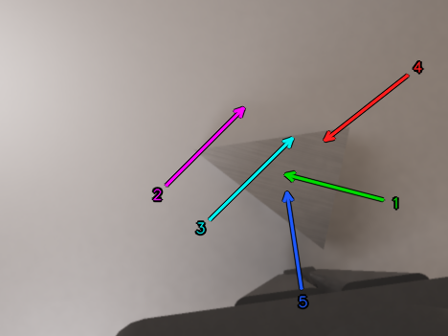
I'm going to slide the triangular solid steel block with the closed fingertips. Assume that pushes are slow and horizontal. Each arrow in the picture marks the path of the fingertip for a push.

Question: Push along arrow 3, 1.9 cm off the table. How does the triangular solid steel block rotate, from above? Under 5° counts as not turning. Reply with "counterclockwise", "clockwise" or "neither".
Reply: clockwise
